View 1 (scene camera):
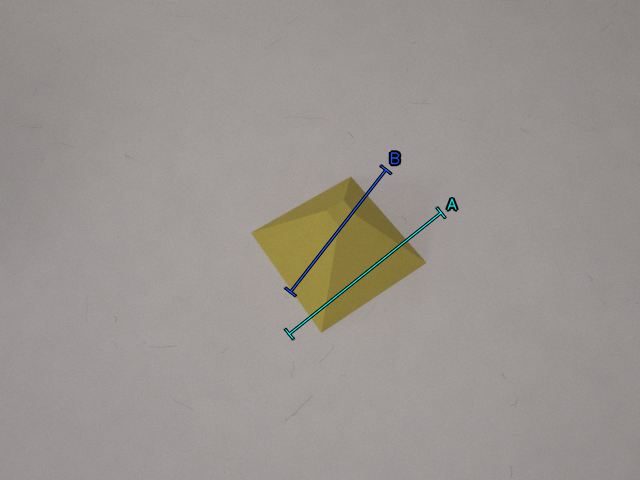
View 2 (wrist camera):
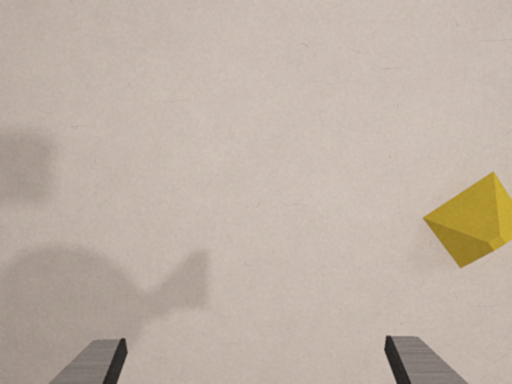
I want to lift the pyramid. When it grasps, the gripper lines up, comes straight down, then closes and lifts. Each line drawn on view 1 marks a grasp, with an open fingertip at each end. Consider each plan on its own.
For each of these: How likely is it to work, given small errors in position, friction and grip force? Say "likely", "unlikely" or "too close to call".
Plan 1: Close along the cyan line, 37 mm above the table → unlikely
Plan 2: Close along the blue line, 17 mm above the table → unlikely
